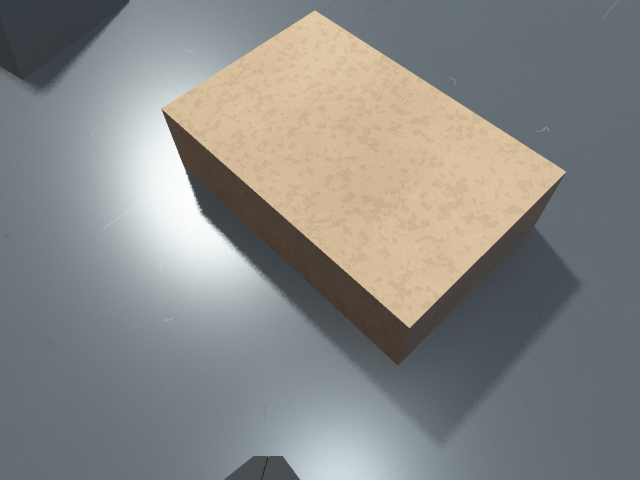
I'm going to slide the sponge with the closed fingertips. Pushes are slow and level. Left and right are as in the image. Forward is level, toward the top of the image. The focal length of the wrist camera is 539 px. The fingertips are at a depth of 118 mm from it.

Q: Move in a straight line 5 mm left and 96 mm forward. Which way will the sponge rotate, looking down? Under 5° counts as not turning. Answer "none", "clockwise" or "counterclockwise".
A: clockwise

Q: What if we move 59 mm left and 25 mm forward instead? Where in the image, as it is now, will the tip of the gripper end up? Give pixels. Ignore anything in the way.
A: [33, 363]

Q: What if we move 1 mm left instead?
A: [263, 473]
